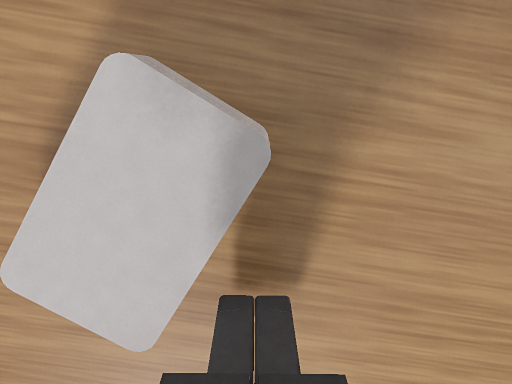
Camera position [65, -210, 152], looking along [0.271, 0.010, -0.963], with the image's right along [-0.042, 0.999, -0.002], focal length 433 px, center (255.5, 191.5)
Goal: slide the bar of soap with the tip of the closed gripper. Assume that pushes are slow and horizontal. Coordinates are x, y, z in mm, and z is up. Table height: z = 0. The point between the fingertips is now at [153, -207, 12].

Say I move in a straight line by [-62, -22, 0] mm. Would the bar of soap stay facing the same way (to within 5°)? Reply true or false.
false
